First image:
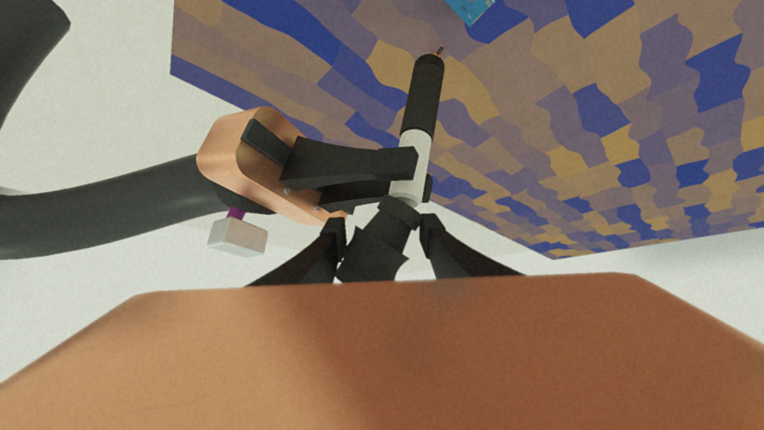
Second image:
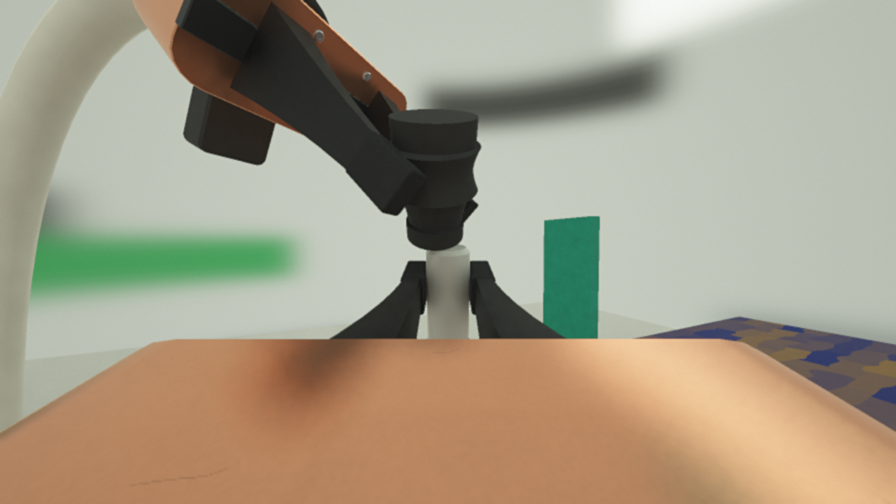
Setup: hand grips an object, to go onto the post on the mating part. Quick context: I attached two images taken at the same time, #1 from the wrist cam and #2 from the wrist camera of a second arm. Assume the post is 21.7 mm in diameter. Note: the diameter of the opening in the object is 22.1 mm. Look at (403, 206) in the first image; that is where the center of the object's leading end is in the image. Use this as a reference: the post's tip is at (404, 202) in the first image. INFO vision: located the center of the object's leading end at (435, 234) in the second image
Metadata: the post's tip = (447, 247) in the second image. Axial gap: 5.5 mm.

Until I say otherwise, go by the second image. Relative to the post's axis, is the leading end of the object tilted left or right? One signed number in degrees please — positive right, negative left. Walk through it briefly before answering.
Leading end at (435, 234)
50 mm back along its center line: (434, 127)
If it were straight, that would be at (434, 126)
The difference has a component of 0.8 px right
At about 2.36 px/mm, that's 0.8 / 2.36 = 0.3 mm
Its tail end leans asin(0.3 / 50) = 0° that way
Answer: 0
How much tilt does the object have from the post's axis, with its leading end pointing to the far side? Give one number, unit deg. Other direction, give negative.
23
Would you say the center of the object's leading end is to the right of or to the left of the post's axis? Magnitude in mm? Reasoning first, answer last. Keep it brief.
Leading end at (435, 234), post at (447, 247)
Gap along the axis ≈ 5.5 mm
Pushed straight on, it lands at (435, 245)
Its miss has a component of 12.6 px left
Scale that way ≈ 2.03 px/mm
Offset = 12.6 / 2.03 = 6.2 mm
Answer: 6.2 mm left
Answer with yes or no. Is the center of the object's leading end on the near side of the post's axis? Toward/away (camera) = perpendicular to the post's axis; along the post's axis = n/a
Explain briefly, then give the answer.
The second image: leading end at (435, 234), post at (447, 247)
The first image: leading end at (403, 206), post at (404, 202)
Let g be the gap along the axis, d the offset away from the second image's camera, and s the offset to the right in the second image
s ≈ -6.2 mm
In the second image it looks 6.1 mm out along the axis: 0.98 g + 0.21 d = 6.1
In the first image it looks 0.2 mm across the axis (right is positive): 0.89 d + 0.46 s = 0.2
Solving: g = 5.5 mm, d = 3.4 mm
Answer: no
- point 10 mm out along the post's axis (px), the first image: (401, 217)
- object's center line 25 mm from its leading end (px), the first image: (382, 242)
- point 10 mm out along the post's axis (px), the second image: (447, 226)
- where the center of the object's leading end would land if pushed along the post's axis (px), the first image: (405, 198)
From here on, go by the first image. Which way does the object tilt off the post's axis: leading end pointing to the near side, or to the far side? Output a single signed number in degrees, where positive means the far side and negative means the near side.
-12
